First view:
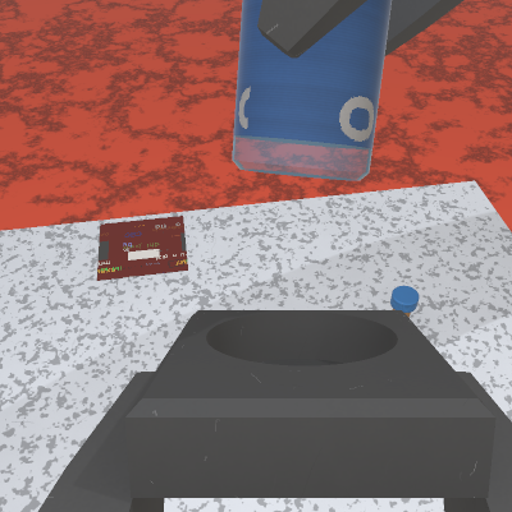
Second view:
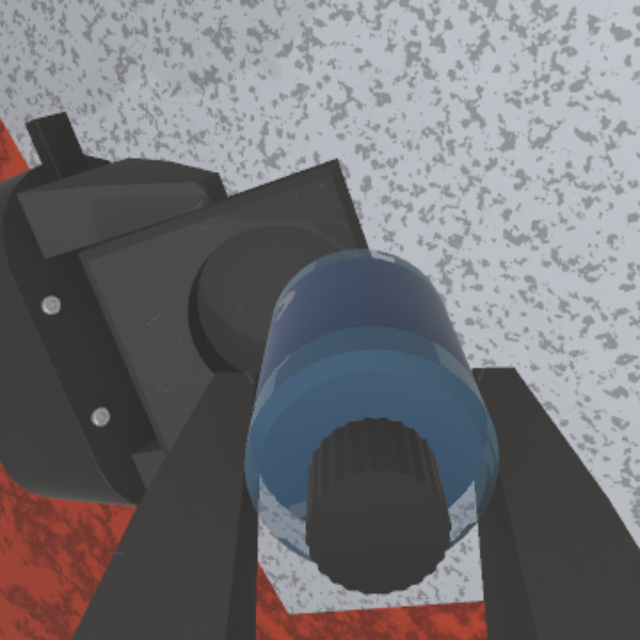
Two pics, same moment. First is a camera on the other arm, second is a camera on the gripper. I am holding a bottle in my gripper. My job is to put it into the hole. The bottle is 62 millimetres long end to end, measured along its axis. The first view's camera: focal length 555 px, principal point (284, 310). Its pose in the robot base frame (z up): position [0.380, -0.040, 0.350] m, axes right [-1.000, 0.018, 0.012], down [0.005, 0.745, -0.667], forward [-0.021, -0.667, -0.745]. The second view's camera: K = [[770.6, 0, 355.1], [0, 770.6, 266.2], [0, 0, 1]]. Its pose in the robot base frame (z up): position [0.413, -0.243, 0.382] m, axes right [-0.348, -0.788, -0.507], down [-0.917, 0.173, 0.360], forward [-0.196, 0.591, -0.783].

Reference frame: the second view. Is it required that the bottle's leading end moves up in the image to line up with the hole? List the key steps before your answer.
Leading end at (359, 330), hole at (278, 315)
Gap along the axis ≈ 35.1 mm
Pushed straight in, it lands at (354, 288)
Its miss has a component of 26.2 px up in the image
Scale that way ≈ 4.12 px/mm
Offset = 26.2 / 4.12 = 6.4 mm
=> no
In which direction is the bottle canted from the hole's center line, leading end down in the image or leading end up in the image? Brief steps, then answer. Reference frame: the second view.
Leading end at (359, 330)
50 mm back along its center line: (373, 475)
If it were straight, that would be at (371, 441)
The difference has a component of 35.3 px down in the image
At about 7.29 px/mm, that's 35.3 / 7.29 = 4.8 mm
Its tail end leans asin(4.8 / 50) = 6° that way, so its leading end points up in the image
=> up
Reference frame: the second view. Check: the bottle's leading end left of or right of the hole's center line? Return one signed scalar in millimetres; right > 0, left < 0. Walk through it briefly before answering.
Leading end at (359, 330), hole at (278, 315)
Gap along the axis ≈ 35.1 mm
Pushed straight in, it lands at (354, 288)
Its miss has a component of 76.2 px right
Scale that way ≈ 4.25 px/mm
Offset = 76.2 / 4.25 = 17.9 mm
=> 17.9
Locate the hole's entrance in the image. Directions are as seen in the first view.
(301, 334)
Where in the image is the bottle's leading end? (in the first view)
(299, 174)
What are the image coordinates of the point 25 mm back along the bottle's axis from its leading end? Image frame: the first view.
(310, 64)
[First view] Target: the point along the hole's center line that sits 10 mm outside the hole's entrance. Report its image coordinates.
(301, 291)
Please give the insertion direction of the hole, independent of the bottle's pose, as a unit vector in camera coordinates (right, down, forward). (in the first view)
[0.00, 0.97, 0.24]
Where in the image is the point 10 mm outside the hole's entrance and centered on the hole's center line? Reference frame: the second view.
(275, 326)
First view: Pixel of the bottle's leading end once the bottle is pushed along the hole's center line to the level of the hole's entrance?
(298, 313)
